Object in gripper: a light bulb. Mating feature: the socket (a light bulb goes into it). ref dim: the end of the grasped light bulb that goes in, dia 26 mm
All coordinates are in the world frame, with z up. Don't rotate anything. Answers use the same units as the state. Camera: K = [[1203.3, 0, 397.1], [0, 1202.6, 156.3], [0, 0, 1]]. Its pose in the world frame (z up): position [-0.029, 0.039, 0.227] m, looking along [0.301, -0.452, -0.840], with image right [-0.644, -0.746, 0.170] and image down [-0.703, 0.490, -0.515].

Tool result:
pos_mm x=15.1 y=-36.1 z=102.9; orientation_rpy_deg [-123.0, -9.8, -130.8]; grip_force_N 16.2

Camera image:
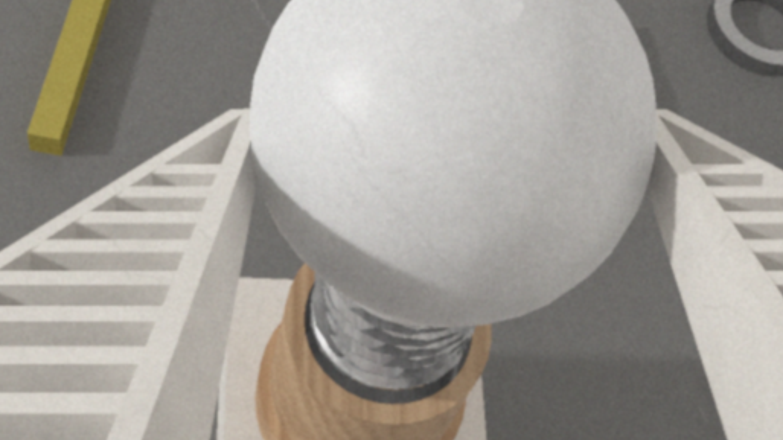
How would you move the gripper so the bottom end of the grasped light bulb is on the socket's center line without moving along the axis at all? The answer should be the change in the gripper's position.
x=-0.1 y=0.1 z=0.0
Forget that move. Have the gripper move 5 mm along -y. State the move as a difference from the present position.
x=0.0 y=-5.0 z=0.0
